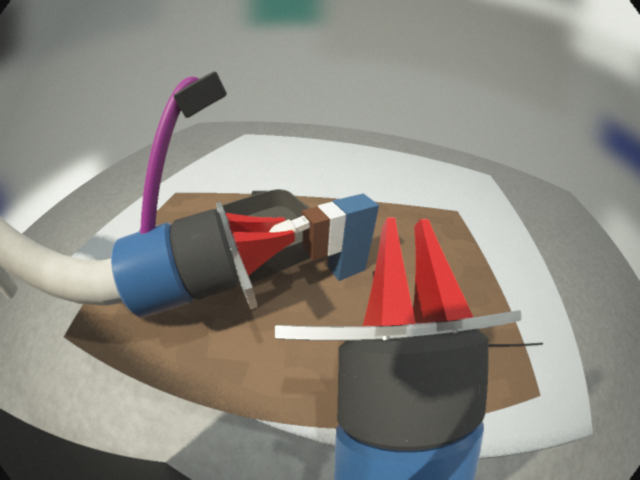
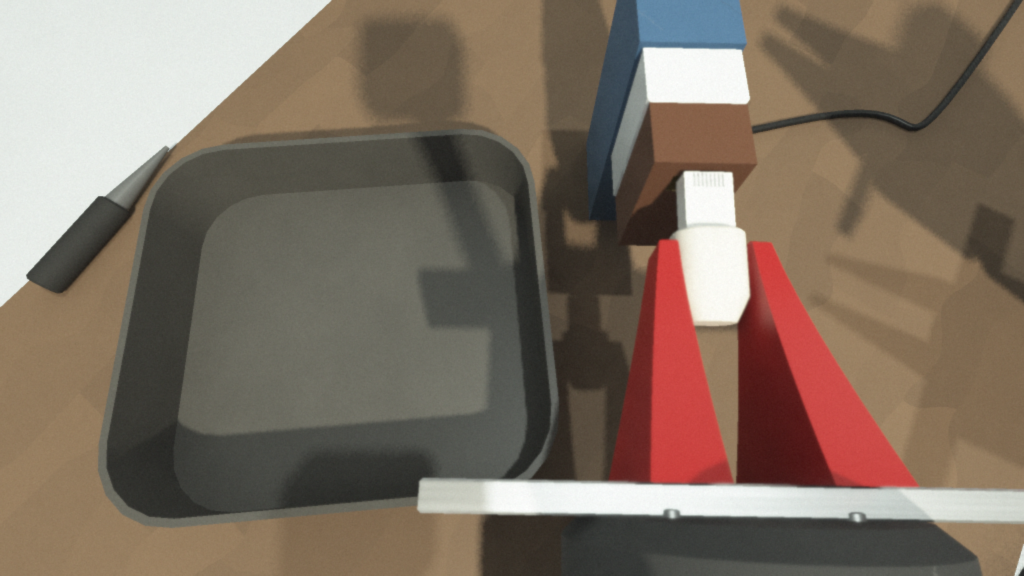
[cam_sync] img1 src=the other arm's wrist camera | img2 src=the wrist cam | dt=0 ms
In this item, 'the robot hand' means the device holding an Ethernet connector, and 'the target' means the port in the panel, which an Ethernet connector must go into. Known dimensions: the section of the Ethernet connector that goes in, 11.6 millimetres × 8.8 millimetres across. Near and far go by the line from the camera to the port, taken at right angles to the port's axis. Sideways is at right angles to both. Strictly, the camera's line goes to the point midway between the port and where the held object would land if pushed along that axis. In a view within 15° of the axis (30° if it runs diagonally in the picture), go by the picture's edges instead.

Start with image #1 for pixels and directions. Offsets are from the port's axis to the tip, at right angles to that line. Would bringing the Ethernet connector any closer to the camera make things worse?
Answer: Yes

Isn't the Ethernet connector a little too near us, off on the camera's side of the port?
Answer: Yes

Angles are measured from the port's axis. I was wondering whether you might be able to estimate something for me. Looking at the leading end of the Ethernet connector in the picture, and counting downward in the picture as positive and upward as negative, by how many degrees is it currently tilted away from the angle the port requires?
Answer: -7°

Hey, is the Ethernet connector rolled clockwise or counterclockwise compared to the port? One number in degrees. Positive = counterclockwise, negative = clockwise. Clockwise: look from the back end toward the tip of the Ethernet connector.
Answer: 0

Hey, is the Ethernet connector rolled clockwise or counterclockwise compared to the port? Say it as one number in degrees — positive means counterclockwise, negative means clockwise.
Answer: 0

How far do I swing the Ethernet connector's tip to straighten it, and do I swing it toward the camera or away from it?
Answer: 6°, away from the camera
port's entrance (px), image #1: (307, 224)
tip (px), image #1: (307, 221)
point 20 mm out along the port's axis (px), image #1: (288, 230)
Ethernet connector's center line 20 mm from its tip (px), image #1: (288, 229)
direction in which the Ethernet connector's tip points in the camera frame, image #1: [0.88, -0.39, 0.28]
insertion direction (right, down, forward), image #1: [0.88, -0.28, 0.38]
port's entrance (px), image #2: (692, 183)
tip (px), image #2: (703, 177)
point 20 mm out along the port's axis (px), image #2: (700, 254)
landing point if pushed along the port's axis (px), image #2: (702, 173)
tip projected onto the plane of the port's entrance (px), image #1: (307, 221)

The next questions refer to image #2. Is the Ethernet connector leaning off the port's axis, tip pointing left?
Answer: no

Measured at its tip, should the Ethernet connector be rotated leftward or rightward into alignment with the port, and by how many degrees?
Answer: Leftward, 3°
